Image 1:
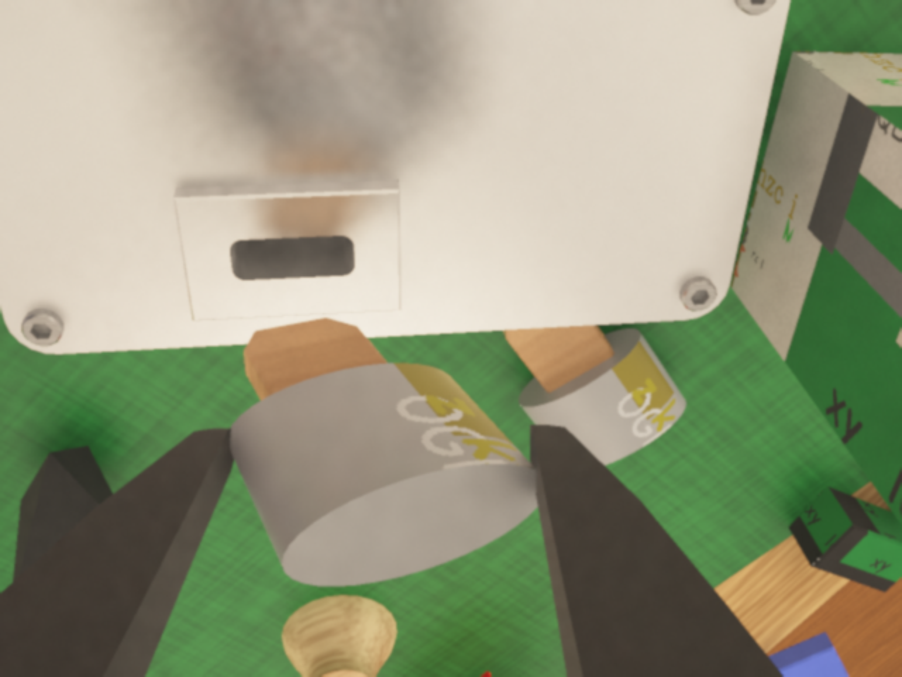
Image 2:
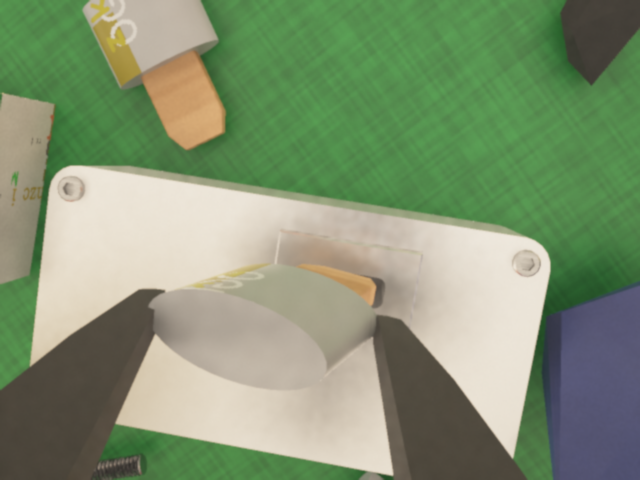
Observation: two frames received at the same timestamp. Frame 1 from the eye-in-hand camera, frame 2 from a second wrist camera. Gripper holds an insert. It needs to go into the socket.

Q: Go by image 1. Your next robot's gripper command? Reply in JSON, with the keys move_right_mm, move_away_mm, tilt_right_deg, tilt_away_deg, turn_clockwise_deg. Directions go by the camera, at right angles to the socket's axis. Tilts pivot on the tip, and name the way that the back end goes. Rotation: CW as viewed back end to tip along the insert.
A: {"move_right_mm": 0.0, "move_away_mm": -4.2, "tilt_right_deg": -18, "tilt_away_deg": 7, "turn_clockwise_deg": -2}
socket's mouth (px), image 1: (293, 258)
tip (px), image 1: (292, 334)
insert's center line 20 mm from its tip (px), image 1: (341, 405)
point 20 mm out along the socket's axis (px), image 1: (291, 332)
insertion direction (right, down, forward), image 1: [-0.12, -0.55, 0.82]
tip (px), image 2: (345, 279)
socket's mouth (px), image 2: (343, 287)
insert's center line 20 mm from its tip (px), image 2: (303, 301)
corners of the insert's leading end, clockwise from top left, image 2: (321, 265), (372, 278), (369, 294), (319, 280)
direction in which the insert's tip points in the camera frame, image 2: [0.40, -0.13, 0.91]
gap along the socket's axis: 13.9 mm
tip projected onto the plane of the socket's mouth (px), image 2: (347, 269)
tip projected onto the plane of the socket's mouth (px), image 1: (293, 282)

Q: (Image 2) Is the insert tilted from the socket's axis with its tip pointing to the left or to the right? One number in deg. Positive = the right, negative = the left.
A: +19

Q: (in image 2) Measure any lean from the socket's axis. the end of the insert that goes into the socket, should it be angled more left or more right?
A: left

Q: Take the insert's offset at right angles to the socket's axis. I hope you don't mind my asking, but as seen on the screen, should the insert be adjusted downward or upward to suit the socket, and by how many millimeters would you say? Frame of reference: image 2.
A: Downward, 4.1 mm

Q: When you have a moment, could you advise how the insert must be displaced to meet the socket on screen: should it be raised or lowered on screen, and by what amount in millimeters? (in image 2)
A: Lowered, 4.1 mm

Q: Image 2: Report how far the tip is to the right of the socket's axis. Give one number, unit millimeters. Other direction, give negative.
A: +1.0

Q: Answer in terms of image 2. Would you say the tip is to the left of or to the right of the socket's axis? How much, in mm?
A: 1.0 mm right
